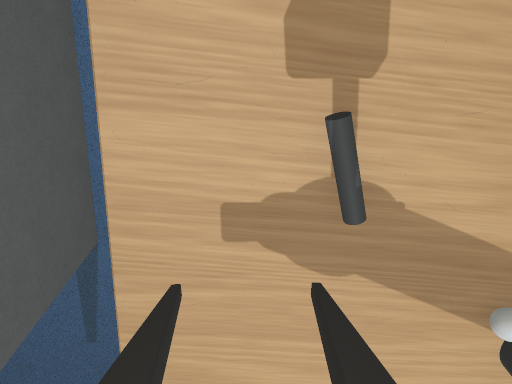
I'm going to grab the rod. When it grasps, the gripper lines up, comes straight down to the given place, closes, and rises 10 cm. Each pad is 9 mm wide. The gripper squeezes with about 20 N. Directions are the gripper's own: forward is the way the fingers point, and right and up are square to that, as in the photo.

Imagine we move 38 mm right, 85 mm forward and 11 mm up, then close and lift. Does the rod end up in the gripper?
No

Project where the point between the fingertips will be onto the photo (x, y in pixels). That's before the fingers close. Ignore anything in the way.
(299, 193)
